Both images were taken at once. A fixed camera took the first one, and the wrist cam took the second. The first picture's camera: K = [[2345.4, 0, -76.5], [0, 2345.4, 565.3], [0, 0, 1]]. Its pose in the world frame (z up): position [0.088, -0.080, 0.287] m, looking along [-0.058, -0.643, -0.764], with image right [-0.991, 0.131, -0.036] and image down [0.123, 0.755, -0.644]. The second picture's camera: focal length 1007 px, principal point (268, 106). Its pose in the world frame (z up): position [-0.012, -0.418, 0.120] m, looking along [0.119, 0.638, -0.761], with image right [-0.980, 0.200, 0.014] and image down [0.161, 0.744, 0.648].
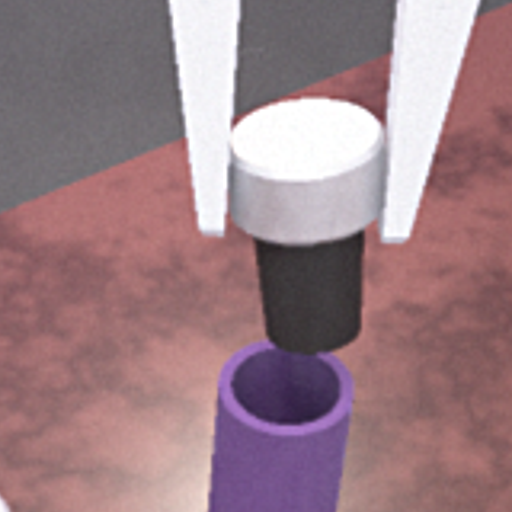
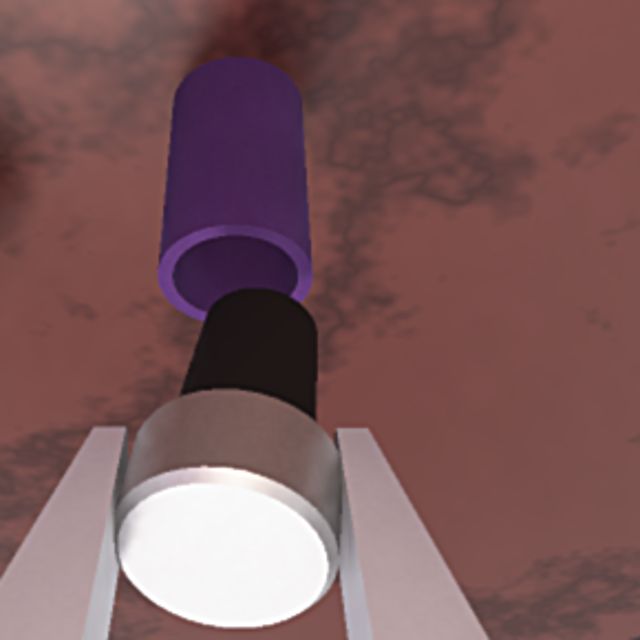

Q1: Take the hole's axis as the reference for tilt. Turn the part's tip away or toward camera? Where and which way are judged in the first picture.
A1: away
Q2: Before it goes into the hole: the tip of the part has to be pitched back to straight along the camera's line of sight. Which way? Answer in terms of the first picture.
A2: Away from the lens
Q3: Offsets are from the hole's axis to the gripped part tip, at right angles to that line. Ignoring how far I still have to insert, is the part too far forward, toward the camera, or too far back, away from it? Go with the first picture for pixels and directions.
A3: It's too far back.
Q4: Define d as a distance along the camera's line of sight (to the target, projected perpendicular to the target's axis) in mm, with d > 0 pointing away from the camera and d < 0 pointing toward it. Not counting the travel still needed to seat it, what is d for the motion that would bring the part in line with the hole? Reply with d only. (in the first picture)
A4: -2.2
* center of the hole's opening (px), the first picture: (286, 386)
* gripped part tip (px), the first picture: (313, 328)
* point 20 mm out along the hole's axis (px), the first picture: (297, 287)
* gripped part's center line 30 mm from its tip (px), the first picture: (304, 145)
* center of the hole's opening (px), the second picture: (235, 277)
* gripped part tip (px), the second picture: (260, 333)
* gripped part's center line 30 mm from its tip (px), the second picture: (224, 543)
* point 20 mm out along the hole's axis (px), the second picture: (233, 412)
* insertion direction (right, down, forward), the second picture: [-0.01, -0.65, 0.76]
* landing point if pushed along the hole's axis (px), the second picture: (259, 268)
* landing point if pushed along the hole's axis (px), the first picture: (307, 378)
